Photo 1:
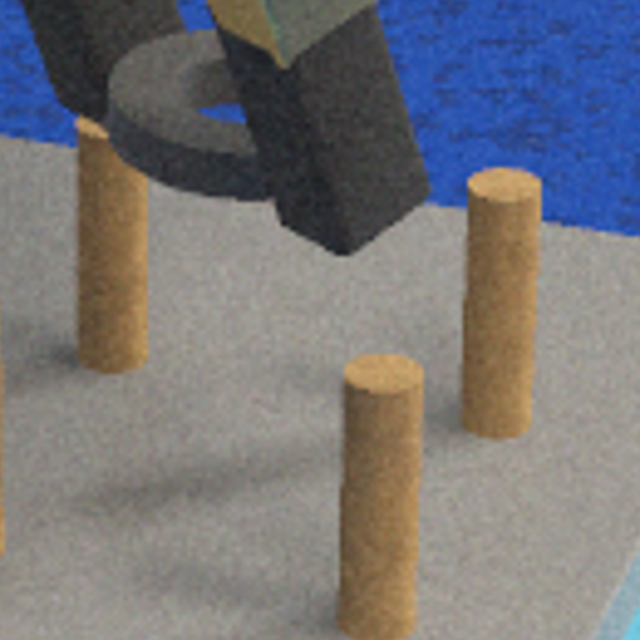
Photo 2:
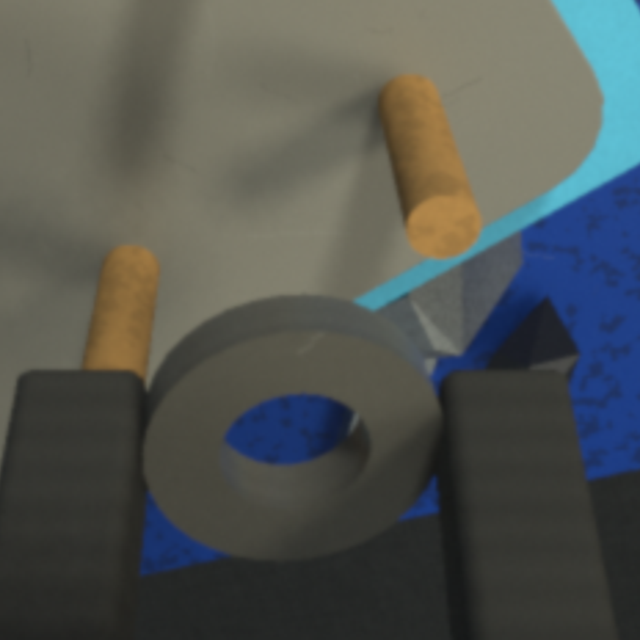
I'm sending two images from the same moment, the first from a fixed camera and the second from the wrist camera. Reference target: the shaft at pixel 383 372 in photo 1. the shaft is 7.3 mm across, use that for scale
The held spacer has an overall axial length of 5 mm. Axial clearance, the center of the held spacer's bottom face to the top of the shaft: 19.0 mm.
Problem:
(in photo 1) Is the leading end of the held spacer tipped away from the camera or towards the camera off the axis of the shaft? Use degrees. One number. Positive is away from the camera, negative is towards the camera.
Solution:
3

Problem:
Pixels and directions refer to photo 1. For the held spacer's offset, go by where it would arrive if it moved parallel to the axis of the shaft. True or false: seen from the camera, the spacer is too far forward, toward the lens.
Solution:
False

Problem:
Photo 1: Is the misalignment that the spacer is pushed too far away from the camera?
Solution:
Yes

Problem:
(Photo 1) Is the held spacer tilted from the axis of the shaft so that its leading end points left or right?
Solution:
Left

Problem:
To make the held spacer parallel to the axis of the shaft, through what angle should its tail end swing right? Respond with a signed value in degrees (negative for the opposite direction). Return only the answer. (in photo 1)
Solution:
-3
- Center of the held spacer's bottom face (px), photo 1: (238, 137)
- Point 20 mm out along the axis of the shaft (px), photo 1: (389, 174)
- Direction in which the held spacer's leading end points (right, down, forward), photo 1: [-0.09, 0.85, 0.52]
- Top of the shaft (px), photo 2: (443, 227)
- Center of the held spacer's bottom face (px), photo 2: (289, 410)
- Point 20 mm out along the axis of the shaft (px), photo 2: (483, 366)
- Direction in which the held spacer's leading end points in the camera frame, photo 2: [-0.11, -0.46, 0.88]
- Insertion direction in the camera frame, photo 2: [-0.03, -0.47, 0.88]
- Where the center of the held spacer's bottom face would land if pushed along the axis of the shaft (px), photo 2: (282, 274)
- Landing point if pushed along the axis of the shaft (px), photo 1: (235, 323)

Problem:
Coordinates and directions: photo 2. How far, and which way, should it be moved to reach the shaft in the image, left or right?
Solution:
16.0 mm right

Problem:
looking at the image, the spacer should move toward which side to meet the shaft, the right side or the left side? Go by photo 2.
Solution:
the right side
